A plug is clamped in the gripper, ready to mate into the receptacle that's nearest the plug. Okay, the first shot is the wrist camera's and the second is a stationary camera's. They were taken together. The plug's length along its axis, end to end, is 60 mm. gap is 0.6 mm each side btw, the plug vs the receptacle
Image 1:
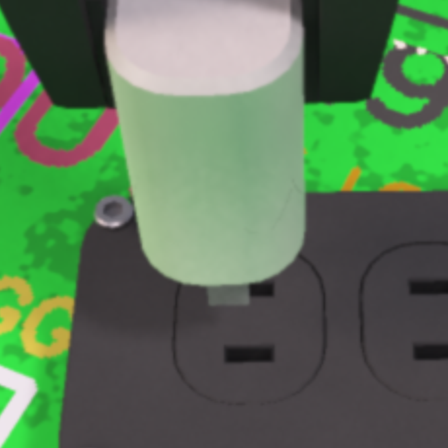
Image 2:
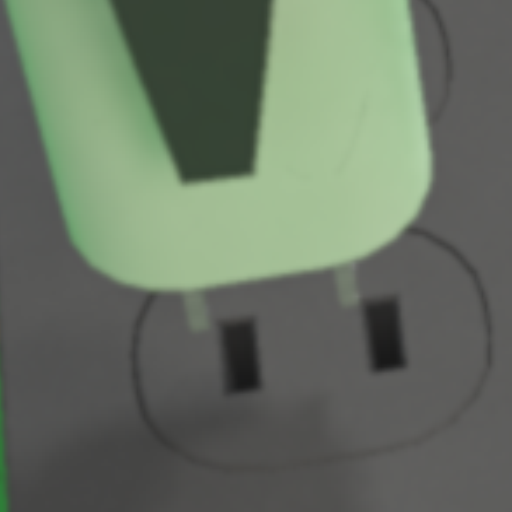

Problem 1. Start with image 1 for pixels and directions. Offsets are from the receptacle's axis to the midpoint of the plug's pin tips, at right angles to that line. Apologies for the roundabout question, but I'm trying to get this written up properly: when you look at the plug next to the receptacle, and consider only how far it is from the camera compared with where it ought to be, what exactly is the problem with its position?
It's too far from the camera
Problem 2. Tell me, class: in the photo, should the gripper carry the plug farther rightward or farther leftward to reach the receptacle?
It should carry it farther rightward.
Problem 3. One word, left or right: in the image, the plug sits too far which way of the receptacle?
left
